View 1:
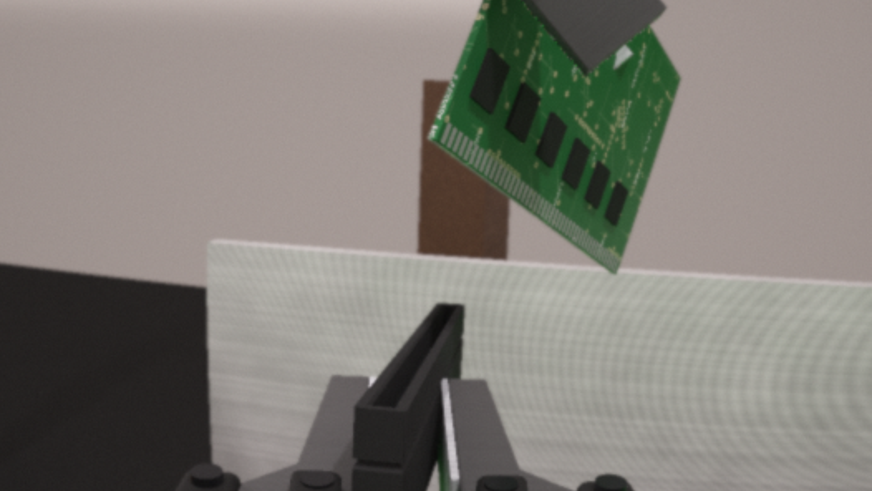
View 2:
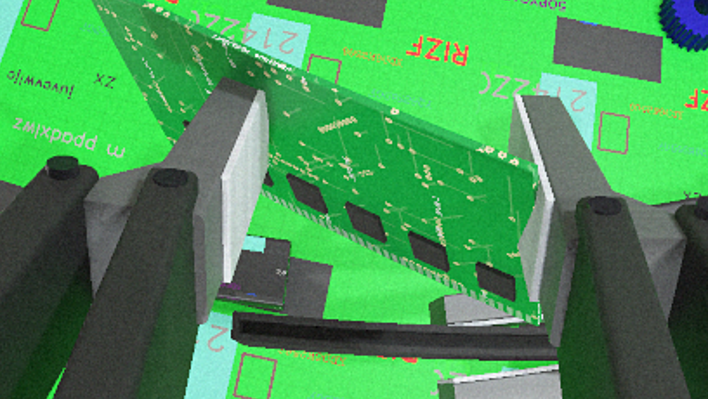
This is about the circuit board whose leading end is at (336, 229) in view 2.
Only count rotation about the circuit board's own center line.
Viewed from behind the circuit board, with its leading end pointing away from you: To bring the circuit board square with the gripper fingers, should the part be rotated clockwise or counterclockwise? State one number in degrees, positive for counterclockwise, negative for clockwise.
29

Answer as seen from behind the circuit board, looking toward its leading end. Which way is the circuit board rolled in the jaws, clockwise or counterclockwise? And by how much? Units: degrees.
clockwise, 29 deg

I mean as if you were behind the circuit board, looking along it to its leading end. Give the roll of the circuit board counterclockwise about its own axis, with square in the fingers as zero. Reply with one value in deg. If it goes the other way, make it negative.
-29

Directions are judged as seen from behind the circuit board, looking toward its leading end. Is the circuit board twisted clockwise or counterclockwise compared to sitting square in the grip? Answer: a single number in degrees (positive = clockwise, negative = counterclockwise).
29

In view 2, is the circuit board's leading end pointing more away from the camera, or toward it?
away
